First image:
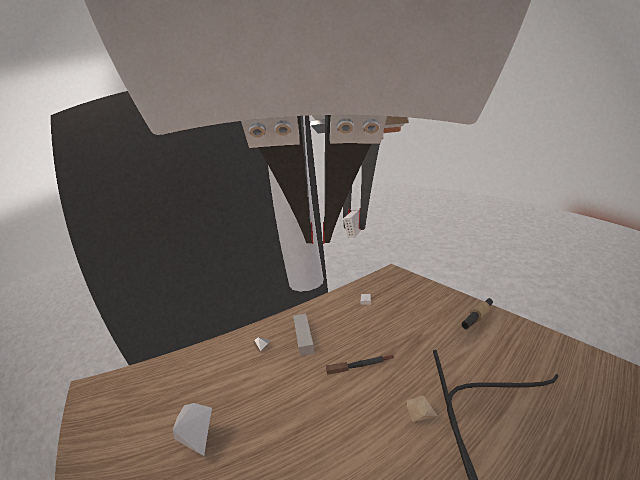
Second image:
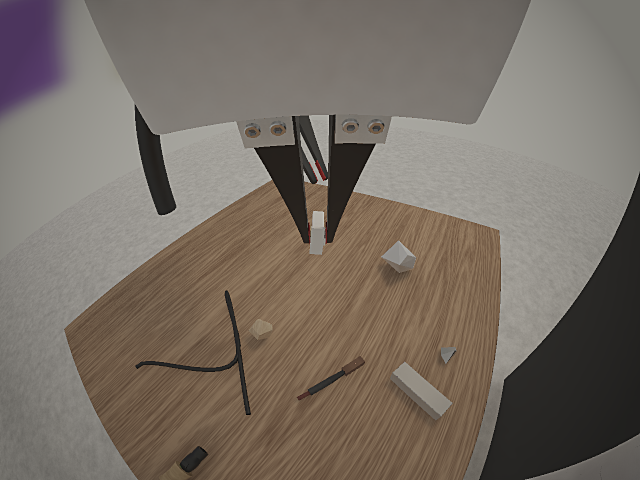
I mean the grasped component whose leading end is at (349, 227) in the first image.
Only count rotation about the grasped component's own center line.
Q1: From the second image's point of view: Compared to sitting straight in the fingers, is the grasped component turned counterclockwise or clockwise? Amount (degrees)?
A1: 6 degrees clockwise
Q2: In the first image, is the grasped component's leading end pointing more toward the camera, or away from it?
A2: toward
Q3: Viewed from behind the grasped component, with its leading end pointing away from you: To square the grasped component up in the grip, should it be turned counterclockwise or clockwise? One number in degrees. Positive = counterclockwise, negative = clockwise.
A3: 6
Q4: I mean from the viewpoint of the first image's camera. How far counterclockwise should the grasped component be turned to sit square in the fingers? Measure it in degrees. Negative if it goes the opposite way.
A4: -6
